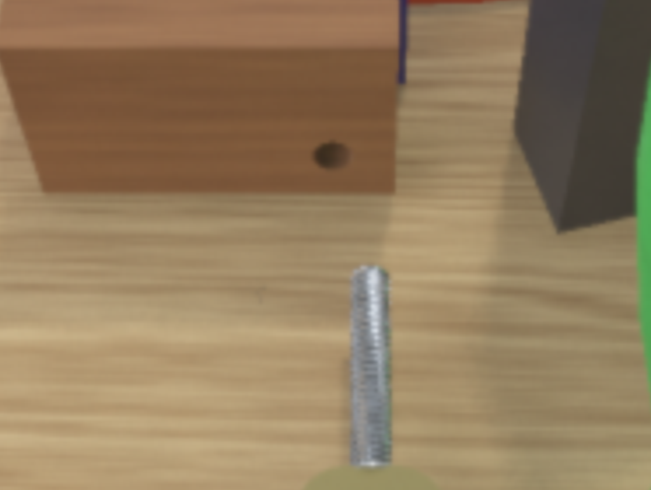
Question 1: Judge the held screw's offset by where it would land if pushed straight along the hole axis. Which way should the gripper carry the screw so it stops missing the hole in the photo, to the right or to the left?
It should carry it to the left.
